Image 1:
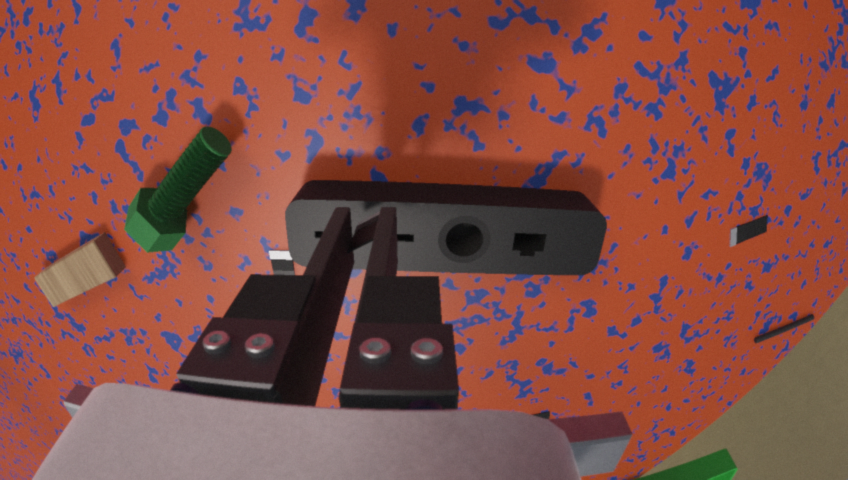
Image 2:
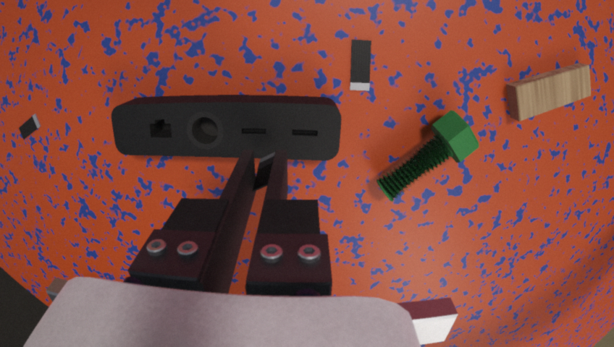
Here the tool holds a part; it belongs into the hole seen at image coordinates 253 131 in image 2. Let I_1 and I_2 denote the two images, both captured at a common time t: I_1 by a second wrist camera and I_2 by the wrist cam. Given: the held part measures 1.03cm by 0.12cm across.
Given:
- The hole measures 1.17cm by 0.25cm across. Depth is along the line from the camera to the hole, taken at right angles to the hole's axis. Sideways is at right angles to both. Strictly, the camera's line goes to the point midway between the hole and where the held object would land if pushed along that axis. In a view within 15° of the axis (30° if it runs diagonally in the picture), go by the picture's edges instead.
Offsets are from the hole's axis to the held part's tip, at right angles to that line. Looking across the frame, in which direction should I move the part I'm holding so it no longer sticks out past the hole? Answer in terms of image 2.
To the left.

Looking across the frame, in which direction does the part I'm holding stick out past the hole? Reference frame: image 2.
To the right.

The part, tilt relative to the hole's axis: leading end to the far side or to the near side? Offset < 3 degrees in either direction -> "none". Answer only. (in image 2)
near side

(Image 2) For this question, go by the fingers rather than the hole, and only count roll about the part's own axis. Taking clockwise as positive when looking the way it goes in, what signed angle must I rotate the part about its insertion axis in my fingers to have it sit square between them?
27°

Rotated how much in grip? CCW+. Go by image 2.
+27°

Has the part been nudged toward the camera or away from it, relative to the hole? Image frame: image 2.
Away from it

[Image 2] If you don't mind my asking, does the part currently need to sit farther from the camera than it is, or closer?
closer

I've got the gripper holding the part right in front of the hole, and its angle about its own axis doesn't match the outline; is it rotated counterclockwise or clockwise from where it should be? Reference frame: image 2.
It's rotated 30° counterclockwise from where it should be.

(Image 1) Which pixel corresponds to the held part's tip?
(372, 217)

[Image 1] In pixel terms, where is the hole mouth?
(397, 237)

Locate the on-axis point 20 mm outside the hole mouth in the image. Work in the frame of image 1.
(394, 265)

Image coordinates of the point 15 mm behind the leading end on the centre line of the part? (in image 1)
(367, 231)

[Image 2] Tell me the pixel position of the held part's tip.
(270, 155)

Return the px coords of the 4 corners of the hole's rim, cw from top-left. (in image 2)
(241, 128), (265, 129), (265, 134), (241, 133)

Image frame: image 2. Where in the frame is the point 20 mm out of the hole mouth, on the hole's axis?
(246, 144)

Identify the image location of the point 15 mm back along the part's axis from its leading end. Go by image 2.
(266, 171)

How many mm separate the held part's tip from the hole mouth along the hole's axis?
5.1 mm

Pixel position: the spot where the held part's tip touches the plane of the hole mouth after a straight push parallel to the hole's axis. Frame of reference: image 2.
(271, 151)

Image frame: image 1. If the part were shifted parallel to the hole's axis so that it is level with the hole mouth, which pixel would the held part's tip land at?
(373, 211)

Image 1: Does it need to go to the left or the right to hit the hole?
right

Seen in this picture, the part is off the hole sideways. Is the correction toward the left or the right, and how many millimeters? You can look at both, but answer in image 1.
Toward the right, 10.0 mm
